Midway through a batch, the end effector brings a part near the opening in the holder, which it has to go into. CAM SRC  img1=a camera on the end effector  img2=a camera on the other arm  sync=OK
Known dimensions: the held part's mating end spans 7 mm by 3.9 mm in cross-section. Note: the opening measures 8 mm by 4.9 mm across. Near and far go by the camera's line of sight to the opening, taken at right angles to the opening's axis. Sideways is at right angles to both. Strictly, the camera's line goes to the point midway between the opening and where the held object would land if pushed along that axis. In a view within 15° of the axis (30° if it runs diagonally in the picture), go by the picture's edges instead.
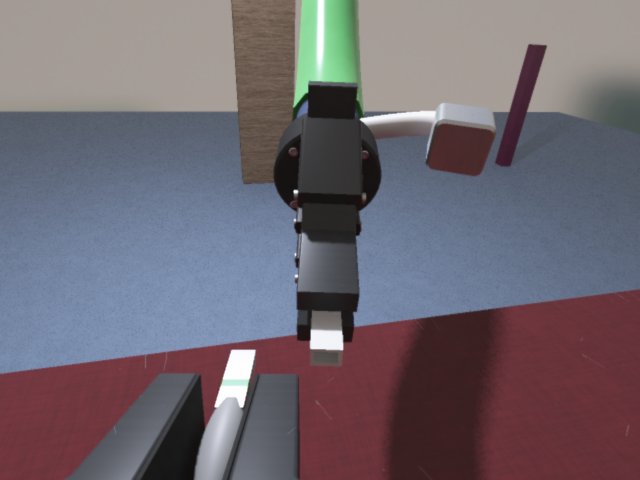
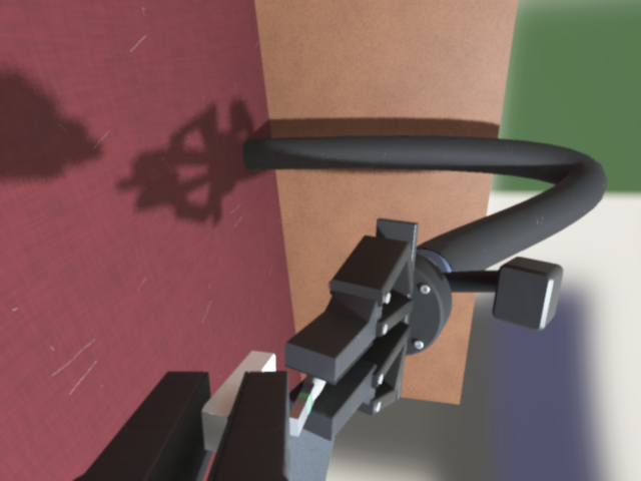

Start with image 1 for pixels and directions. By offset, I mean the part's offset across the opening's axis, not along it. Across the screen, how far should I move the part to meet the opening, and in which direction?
25.6 mm to the right
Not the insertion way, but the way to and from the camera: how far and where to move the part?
4.2 mm farther from the camera
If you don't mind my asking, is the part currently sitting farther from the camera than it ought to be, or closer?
closer
